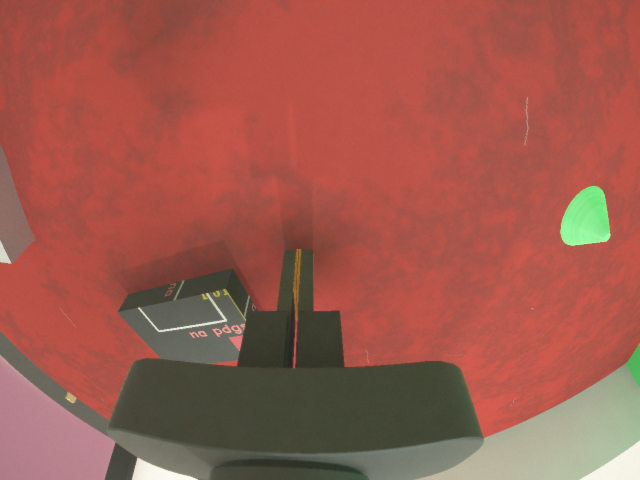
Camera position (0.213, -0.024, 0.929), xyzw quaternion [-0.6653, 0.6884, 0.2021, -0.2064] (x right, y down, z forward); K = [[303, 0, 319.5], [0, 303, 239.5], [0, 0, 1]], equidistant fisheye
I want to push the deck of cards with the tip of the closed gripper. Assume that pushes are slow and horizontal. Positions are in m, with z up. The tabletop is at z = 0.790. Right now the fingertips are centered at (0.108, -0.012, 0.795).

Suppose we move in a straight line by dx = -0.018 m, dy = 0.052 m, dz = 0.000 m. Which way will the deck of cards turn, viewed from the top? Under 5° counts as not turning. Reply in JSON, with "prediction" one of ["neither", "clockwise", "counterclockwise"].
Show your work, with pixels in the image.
The push goes from (299, 263) to (218, 288).
In the image, it goes mostly left.
The center of mass is at (194, 325). Projected to the push's height, it's at (196, 320).
The push's line passes above the center of mass.
Pushing left, above the center of mass, turns it counterclockwise.
Answer: {"prediction": "counterclockwise"}
